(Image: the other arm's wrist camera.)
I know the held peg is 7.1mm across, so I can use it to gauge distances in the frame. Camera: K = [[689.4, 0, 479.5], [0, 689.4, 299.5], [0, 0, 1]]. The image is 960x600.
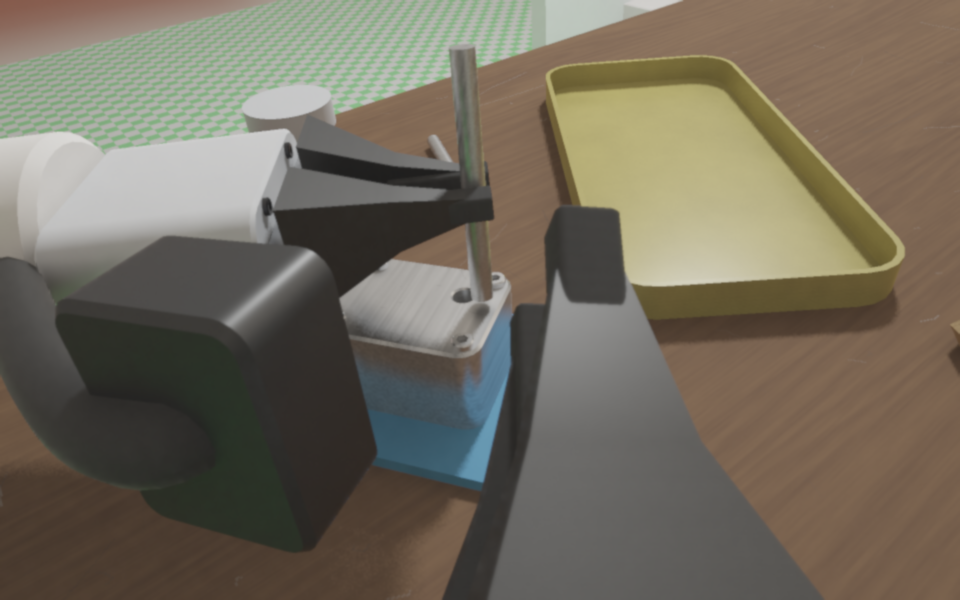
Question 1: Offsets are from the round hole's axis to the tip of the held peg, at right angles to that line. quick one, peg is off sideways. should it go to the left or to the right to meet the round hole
to the left

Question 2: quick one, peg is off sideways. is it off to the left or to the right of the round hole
to the right

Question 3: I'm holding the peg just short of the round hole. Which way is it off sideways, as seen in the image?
Right.

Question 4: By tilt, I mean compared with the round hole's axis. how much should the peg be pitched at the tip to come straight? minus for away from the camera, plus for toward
-7°

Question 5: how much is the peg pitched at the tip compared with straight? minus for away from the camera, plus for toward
+7°

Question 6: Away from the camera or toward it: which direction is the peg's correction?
Away from the camera.

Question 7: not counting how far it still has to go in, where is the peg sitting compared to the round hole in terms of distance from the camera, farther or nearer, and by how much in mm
nearer, 5.6 mm
